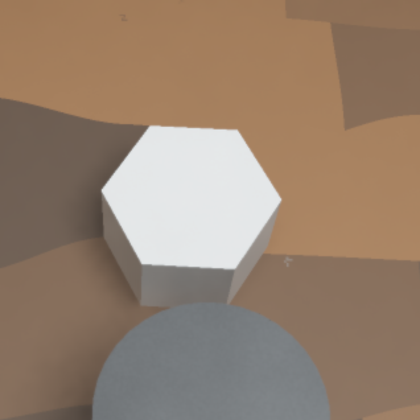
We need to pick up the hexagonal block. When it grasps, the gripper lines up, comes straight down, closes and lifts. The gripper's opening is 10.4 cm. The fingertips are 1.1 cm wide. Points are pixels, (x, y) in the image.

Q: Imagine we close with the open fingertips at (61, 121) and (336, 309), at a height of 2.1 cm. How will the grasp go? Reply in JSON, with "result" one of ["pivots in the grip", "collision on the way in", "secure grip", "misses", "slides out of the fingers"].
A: {"result": "secure grip"}
